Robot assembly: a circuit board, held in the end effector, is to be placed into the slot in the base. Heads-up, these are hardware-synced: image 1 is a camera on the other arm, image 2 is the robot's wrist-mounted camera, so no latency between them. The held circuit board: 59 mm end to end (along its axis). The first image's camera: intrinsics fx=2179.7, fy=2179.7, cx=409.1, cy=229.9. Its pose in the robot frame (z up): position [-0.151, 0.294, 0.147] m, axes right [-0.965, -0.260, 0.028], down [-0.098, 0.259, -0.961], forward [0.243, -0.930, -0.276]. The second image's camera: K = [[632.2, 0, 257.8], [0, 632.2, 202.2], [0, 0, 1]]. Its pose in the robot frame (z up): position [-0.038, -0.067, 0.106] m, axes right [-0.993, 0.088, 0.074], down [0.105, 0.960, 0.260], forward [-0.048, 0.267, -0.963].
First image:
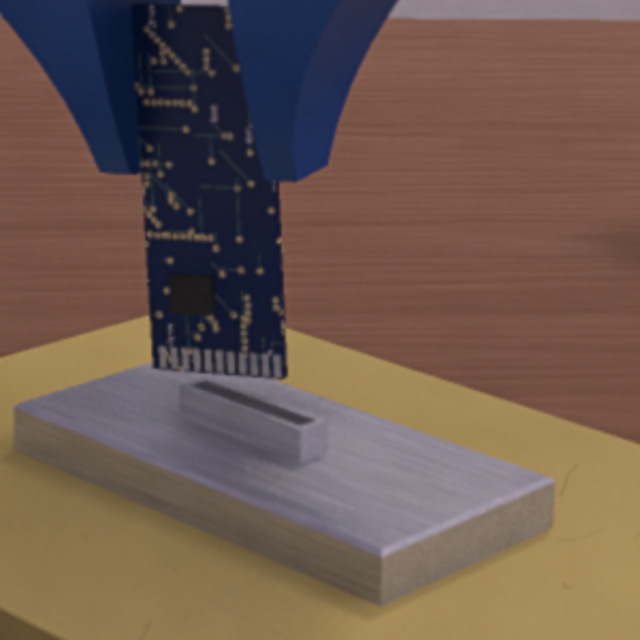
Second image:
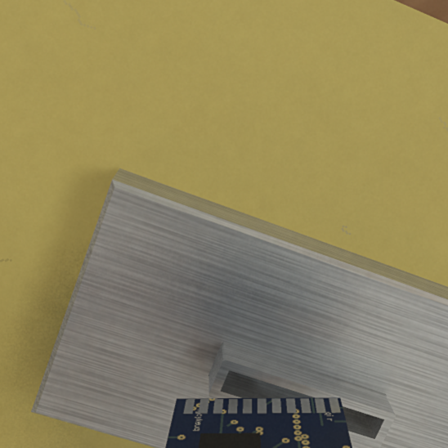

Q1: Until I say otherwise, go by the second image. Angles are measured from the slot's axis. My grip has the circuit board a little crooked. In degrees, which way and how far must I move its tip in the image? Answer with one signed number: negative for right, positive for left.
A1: 4°
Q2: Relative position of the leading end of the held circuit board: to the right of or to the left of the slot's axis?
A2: left
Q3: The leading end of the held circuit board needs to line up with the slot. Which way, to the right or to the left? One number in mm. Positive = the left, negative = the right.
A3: -6.3
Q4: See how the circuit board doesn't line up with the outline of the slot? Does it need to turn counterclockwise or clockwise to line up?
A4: clockwise
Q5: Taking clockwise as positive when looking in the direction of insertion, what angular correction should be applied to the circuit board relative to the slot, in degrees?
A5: 22°
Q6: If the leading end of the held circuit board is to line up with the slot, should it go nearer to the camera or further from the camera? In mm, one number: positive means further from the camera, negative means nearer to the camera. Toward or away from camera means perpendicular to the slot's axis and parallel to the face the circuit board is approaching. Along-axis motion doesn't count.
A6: 3.9
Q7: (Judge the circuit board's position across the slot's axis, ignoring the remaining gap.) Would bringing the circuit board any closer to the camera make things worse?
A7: Yes
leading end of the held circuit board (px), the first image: (219, 373)
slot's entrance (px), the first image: (252, 402)
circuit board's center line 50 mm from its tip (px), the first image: (203, 63)
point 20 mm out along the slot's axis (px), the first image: (253, 281)
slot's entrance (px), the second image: (303, 405)
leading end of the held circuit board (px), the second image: (258, 402)
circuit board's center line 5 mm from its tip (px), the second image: (258, 422)
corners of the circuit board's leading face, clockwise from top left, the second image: (176, 397), (340, 396), (339, 406), (177, 407)
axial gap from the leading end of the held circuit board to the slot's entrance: 3.0 mm
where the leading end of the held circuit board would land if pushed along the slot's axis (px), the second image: (257, 390)
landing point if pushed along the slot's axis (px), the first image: (219, 390)
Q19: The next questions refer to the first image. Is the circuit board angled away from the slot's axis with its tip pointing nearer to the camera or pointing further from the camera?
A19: nearer
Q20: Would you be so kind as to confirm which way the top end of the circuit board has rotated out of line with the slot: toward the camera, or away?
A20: Away
